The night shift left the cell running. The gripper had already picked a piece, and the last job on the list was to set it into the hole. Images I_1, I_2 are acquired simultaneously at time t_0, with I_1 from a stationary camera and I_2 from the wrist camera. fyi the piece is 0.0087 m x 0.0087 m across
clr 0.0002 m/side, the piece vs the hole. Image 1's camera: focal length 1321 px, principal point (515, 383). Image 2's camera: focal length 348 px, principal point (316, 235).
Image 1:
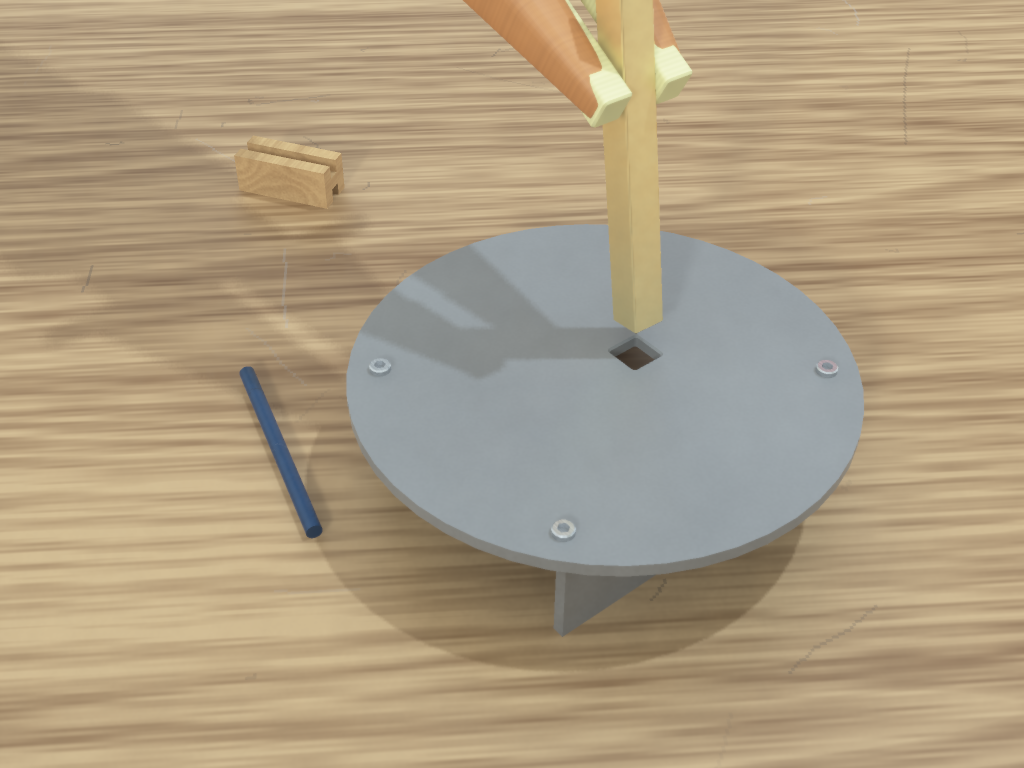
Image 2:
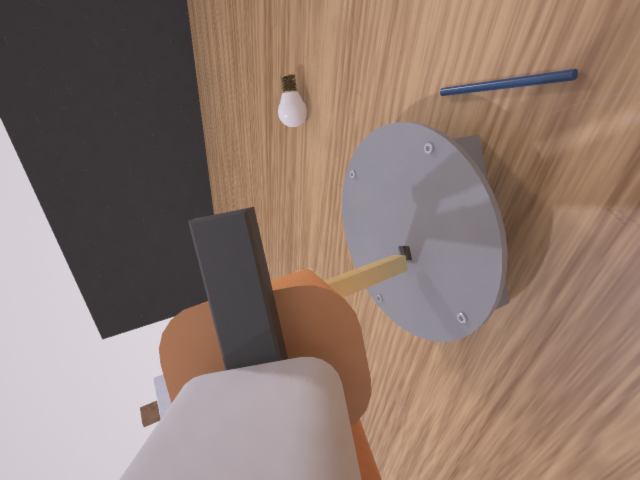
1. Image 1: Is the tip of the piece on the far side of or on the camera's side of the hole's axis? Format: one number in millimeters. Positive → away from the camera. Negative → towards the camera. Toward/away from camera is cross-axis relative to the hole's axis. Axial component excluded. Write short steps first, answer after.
Image 1: leading end at (638, 320), hole at (635, 352)
Image 2: leading end at (401, 262), hole at (405, 254)
Let g be the gap along the axis, d the offset away from image 1's camera, and s the offset to the right in image 1
s ≈ 0.0 mm
In image 1 it looks 7.5 mm out along the axis: 0.77 g + 0.64 d = 7.5
In image 2 it looks 3.5 mm out along the axis: 0.79 g - 0.31 d + 0.53 s = 3.5
Solving: g = 6.1 mm, d = 4.3 mm
Answer: +4.3
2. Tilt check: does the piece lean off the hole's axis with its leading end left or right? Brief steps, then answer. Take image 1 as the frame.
Leading end at (638, 320)
50 mm back along its center line: (629, 126)
If it were straight, that would be at (654, 137)
The difference has a component of 25.8 px left
At about 4.67 px/mm, that's 25.8 / 4.67 = 5.5 mm
Its tail end leans asin(5.5 / 50) = 6° that way, so its leading end points right
Answer: Right
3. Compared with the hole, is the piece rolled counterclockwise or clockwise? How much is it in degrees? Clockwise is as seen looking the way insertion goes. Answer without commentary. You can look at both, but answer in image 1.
3° clockwise
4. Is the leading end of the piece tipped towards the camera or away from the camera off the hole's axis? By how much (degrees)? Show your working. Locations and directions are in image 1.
If it were straight, the piece would be seen about 52° from end-on
It's seen about 57° from end-on
Its tail end leans 57 - 52 = 5° away from the camera, so its leading end points towards the camera
Answer: 5° towards
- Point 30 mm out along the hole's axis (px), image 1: (644, 249)
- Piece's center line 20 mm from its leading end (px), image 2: (374, 272)
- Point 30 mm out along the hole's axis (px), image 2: (360, 268)
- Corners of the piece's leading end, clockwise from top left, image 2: (394, 255), (405, 255), (407, 270), (396, 268)
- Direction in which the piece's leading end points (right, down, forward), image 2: [0.80, -0.22, 0.55]
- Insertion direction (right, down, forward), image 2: [0.87, -0.24, 0.43]
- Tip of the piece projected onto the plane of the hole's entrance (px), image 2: (409, 259)
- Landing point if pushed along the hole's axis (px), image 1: (636, 340)
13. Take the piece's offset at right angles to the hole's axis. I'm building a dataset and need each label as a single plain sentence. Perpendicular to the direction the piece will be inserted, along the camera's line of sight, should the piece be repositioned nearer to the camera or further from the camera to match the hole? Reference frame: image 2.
It should be repositioned further from the camera.
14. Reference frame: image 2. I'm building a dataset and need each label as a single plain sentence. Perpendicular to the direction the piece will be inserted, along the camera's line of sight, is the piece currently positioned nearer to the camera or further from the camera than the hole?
It is positioned nearer to the camera.
